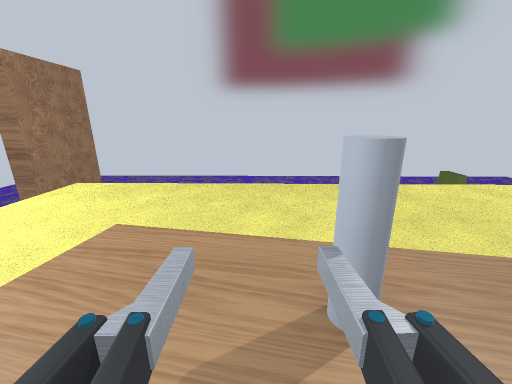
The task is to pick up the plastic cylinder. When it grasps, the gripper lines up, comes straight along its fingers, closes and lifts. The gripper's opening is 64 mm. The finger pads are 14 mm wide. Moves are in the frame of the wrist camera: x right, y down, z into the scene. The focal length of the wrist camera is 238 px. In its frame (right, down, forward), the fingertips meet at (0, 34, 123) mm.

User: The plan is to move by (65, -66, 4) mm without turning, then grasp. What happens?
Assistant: It's held firmly, and lifts cleanly.
